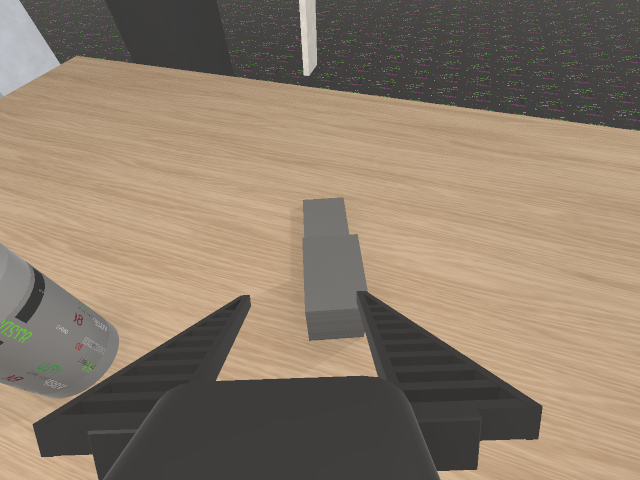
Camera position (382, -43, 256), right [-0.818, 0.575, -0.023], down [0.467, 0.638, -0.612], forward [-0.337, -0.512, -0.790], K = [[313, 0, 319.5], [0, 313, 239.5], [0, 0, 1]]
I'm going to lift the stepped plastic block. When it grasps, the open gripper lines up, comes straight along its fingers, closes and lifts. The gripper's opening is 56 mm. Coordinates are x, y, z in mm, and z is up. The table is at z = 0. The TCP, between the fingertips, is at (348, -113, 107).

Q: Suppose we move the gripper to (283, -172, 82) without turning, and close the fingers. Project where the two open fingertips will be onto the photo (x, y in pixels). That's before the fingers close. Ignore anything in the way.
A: (297, 213) and (371, 210)

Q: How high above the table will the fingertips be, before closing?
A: 82 mm

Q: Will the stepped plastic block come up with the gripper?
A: No.

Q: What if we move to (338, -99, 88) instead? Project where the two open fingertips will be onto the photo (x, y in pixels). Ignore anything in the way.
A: (284, 324) and (384, 321)

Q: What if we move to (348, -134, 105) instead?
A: (234, 275) and (332, 271)
